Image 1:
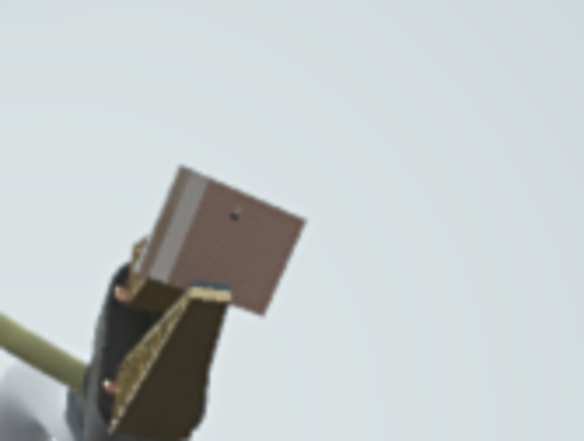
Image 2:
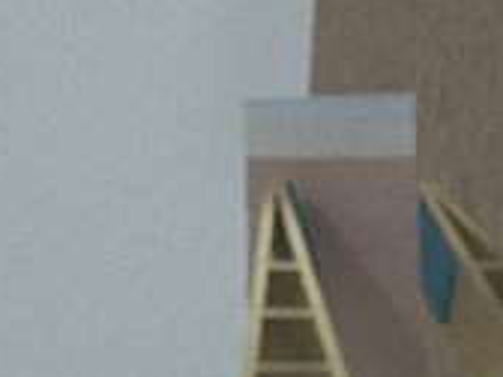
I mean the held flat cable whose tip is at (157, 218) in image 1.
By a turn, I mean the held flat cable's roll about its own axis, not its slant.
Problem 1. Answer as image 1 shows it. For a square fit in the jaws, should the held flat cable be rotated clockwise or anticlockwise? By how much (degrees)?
Anticlockwise, 27 degrees
